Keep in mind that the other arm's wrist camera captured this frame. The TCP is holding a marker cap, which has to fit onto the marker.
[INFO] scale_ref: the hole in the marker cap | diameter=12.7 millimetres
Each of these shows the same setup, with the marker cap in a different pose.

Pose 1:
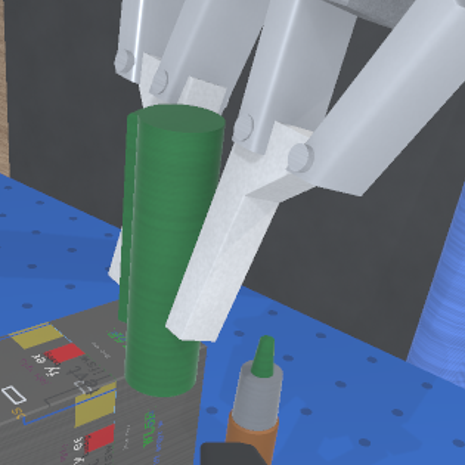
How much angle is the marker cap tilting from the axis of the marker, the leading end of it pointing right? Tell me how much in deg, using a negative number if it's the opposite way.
0
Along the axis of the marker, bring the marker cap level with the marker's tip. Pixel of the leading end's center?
[160, 378]
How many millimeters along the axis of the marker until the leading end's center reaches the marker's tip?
0.6 mm

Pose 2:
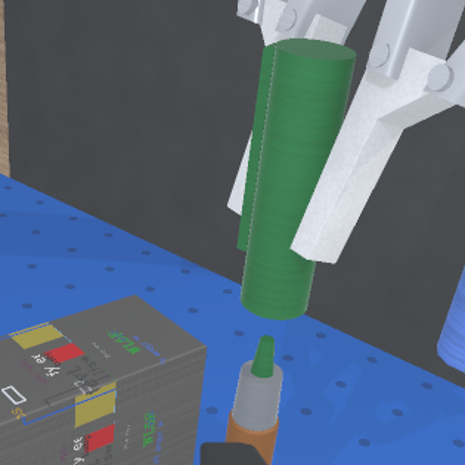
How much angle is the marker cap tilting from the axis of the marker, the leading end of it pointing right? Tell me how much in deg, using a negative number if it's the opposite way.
0
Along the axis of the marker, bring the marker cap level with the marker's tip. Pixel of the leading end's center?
[267, 339]
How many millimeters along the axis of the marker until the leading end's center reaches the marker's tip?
10.1 mm

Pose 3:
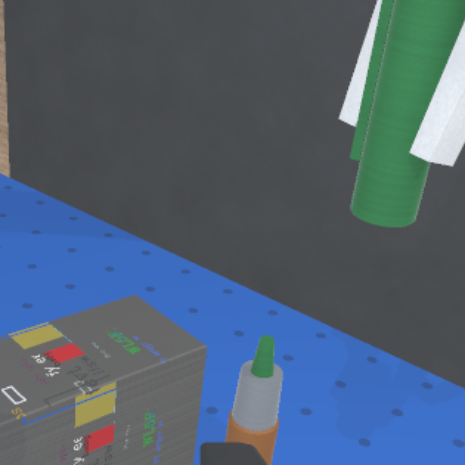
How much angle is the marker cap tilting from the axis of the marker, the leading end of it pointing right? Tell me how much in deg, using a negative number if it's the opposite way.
0
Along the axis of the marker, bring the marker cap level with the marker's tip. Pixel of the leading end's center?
[359, 310]
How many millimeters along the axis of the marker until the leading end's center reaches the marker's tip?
27.4 mm

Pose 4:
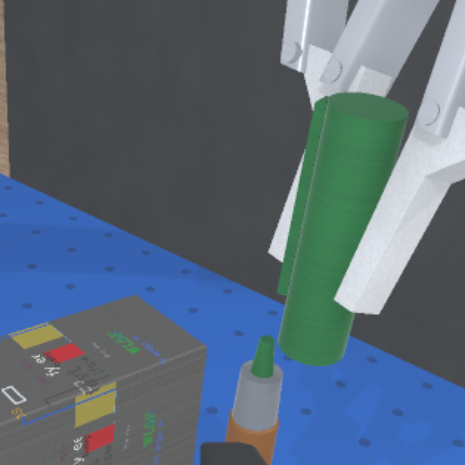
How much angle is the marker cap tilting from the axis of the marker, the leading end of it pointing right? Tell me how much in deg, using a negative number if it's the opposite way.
-2
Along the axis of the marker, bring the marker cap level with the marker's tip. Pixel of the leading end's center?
[309, 354]
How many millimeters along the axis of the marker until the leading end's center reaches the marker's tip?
2.2 mm

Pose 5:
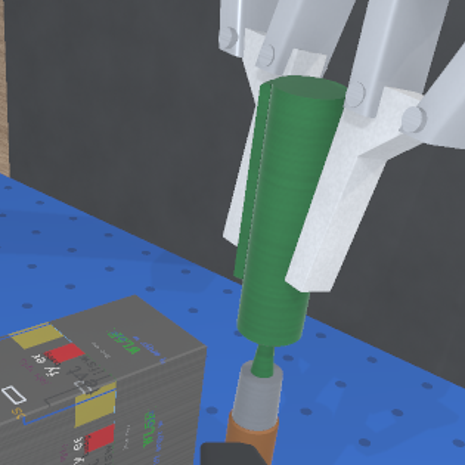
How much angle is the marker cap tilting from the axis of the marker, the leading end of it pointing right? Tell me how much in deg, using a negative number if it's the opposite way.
0
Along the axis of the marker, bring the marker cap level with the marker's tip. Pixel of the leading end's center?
[267, 338]
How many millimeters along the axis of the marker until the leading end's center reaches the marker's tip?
2.7 mm

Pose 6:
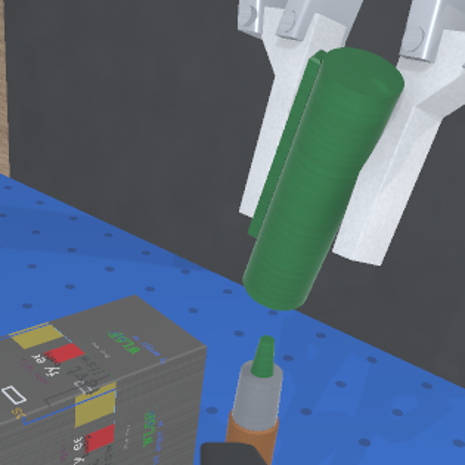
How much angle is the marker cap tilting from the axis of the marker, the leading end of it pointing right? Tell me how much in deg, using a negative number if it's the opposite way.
-10
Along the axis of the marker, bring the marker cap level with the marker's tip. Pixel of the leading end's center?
[267, 330]
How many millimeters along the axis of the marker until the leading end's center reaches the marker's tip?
12.5 mm

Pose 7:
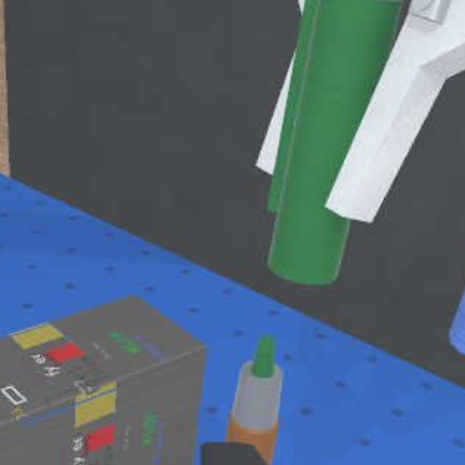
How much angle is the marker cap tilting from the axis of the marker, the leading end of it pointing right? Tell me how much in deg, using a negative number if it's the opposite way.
-1
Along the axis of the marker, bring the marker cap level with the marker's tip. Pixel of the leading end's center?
[288, 347]
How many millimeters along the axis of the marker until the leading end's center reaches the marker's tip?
20.9 mm

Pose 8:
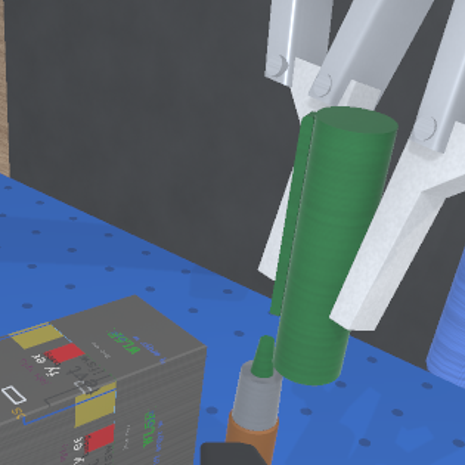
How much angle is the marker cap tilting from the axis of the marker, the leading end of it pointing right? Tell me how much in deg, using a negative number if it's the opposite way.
0
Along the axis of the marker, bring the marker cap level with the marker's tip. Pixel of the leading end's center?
[306, 368]
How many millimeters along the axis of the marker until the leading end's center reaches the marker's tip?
0.6 mm
